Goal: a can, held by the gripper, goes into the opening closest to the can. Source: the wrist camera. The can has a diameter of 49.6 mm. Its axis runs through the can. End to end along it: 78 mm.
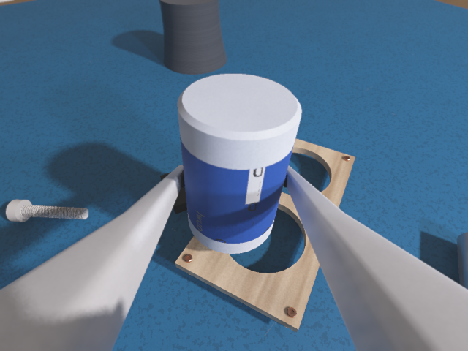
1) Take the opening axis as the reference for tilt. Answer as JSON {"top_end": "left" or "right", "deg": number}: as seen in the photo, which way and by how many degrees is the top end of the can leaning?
{"top_end": "right", "deg": 3}
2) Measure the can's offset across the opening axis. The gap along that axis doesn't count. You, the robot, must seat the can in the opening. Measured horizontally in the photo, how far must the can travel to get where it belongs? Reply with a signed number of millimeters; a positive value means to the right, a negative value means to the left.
+20.5 mm
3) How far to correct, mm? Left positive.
-20.5 mm
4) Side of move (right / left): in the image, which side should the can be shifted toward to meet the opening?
Right
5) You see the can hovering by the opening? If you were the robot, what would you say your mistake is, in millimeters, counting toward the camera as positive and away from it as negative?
-1.8 mm
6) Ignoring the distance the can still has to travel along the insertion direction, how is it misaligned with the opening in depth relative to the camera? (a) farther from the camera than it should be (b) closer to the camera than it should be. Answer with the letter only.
a
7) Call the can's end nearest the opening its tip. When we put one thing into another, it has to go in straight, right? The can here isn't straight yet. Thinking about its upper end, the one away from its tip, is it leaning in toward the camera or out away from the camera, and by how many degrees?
Out away from the camera, 3 degrees.
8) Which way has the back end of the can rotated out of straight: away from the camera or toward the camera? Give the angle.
Away from the camera, 3°
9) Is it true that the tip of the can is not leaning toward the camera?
No
